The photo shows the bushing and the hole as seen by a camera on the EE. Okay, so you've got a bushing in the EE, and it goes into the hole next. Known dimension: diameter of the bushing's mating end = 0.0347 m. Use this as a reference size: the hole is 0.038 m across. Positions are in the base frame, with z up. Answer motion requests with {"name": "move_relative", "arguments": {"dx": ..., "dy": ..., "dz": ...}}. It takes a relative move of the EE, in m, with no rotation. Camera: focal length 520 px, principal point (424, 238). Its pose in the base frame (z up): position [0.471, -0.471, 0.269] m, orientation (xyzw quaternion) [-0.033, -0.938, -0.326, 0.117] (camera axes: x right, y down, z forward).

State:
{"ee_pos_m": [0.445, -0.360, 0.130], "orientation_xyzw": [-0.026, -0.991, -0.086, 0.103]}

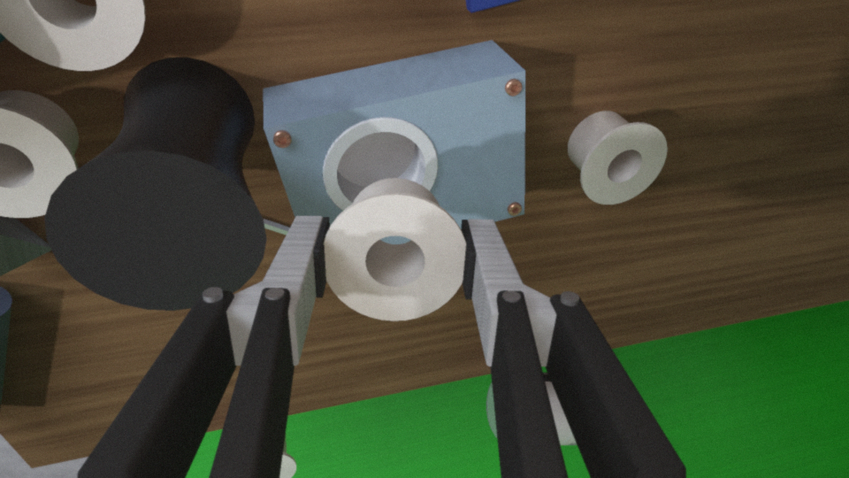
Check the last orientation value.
[-0.026, -0.991, -0.086, 0.103]
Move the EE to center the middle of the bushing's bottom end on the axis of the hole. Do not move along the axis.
{"name": "move_relative", "arguments": {"dx": -0.001, "dy": 0.000, "dz": 0.000}}
